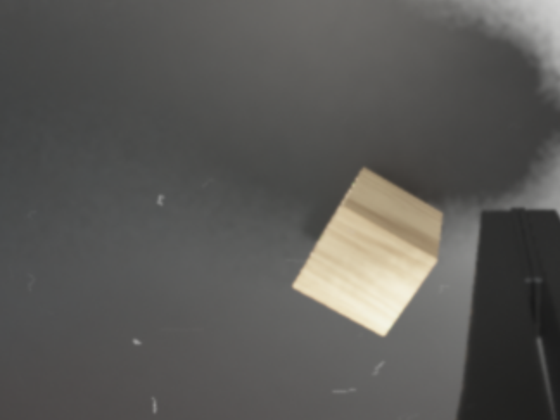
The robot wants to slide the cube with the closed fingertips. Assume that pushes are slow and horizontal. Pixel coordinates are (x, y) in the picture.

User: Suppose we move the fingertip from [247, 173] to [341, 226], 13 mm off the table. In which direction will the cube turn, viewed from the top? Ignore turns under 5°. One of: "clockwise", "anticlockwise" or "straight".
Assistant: straight
